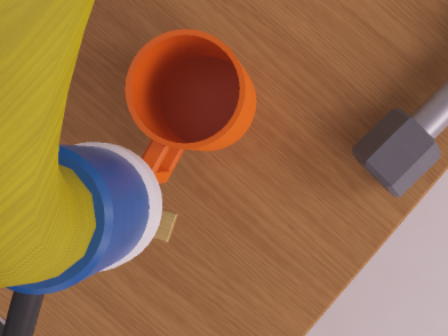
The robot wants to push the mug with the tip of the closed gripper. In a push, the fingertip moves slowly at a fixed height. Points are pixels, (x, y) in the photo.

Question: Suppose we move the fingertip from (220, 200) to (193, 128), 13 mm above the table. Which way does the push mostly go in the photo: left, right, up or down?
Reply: up

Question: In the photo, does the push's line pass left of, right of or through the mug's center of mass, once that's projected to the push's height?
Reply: Left of it

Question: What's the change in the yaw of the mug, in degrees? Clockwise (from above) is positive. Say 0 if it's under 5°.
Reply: 28
